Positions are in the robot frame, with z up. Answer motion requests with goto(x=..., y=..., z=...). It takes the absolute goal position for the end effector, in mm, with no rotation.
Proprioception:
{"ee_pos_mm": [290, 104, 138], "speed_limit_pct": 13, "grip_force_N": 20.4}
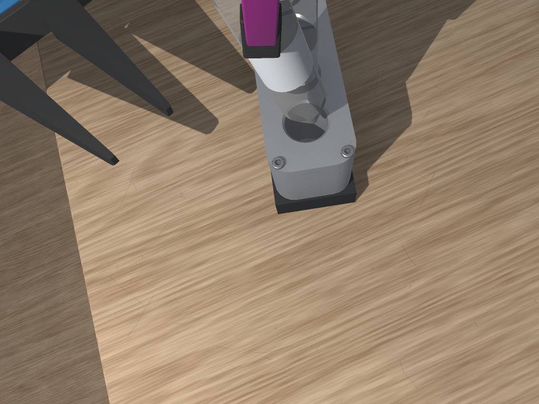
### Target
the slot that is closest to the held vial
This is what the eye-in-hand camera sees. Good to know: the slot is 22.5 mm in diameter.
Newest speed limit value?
13%
